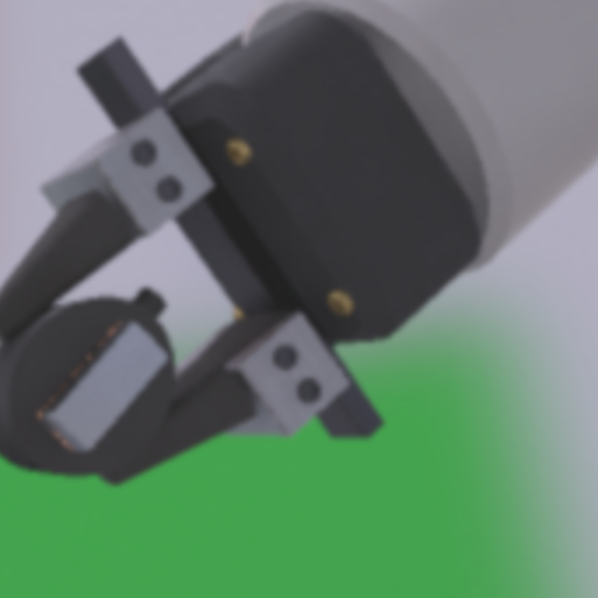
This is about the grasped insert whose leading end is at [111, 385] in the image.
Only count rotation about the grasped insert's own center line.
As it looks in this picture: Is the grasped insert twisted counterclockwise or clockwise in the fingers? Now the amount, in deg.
counterclockwise, 9°
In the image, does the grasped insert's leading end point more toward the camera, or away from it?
toward
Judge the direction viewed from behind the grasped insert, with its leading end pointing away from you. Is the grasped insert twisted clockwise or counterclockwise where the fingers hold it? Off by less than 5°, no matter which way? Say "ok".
clockwise
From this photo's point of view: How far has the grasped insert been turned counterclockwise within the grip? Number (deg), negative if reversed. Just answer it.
9
